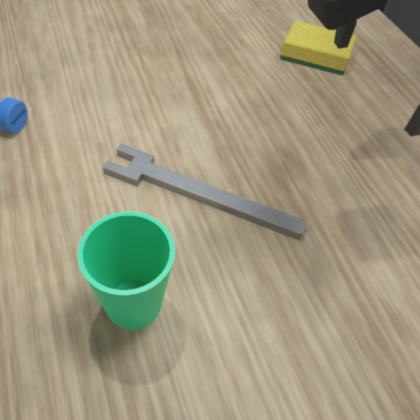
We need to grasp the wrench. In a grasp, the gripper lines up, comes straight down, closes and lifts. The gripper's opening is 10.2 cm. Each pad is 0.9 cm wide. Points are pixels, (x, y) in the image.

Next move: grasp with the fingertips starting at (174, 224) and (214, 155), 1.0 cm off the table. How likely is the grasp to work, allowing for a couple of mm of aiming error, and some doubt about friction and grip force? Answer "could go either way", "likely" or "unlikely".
could go either way
